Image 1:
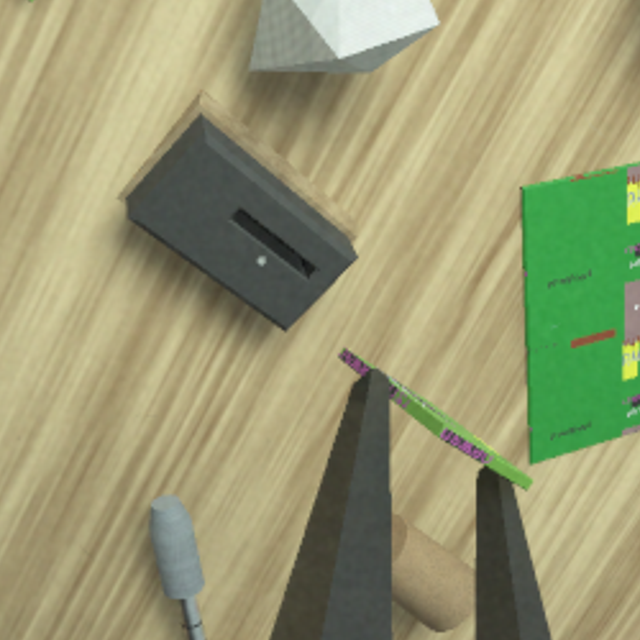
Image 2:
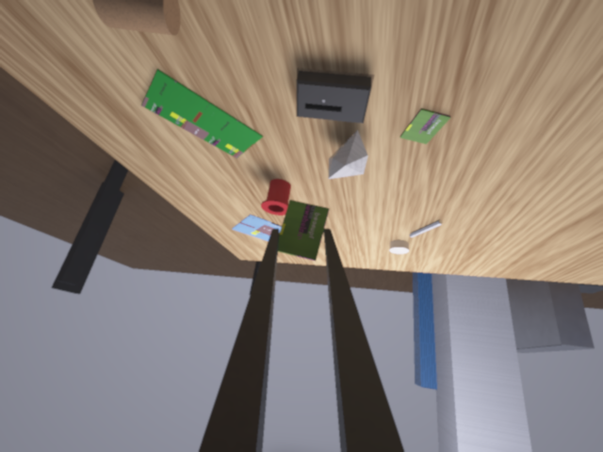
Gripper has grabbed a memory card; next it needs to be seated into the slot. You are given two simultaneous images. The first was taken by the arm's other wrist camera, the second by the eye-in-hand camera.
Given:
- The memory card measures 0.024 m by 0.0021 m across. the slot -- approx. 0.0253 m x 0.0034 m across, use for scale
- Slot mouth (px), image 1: (275,245)
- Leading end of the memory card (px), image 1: (385,380)
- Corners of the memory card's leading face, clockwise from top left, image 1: (343,346), (430,402), (424,411), (336,356)
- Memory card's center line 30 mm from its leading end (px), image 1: (481,454)
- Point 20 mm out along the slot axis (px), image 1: (287,283)
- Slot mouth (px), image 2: (323,107)
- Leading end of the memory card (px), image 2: (309,204)
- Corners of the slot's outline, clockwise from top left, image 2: (305,103), (341,107), (340,111), (305,108)
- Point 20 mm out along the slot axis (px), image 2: (320,125)
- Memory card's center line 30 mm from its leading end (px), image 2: (295,252)
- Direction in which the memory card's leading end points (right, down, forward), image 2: [0.26, -0.92, 0.30]
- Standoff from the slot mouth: 78.0 mm
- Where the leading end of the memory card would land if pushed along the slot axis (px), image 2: (321,123)
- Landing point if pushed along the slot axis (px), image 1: (310,207)

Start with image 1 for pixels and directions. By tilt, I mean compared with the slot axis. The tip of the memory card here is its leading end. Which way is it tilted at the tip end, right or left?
left

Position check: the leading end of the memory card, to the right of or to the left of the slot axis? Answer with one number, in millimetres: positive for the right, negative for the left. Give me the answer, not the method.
+11.4

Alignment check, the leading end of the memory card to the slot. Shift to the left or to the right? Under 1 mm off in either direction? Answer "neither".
Left

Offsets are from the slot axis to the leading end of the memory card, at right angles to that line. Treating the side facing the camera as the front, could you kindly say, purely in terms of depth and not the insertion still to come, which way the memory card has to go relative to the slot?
Toward the back

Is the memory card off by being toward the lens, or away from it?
Toward the lens, 6.2 mm.

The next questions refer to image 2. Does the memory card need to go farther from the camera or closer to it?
Closer to the camera, by 12.9 mm.
